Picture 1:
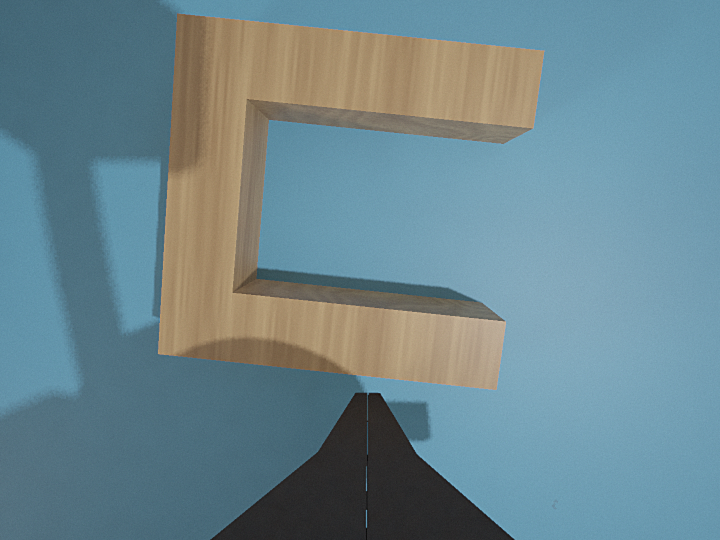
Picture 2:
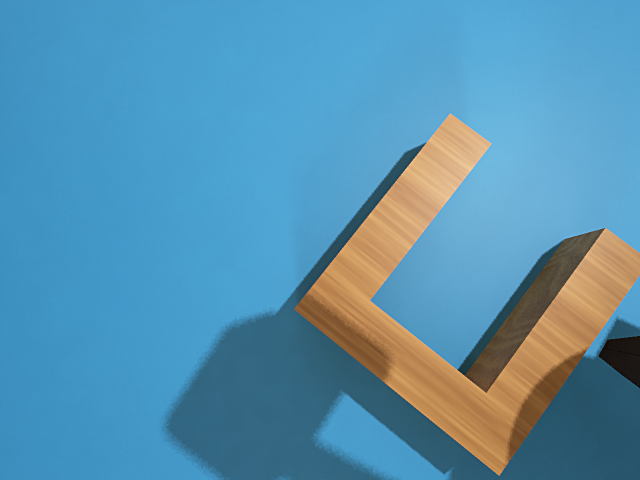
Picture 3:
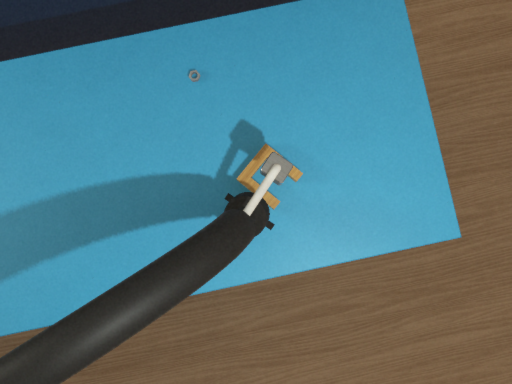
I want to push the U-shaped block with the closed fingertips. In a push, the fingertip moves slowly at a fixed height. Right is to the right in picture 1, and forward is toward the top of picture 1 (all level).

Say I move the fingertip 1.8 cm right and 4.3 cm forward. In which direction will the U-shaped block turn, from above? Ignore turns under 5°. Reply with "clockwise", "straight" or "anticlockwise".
anticlockwise
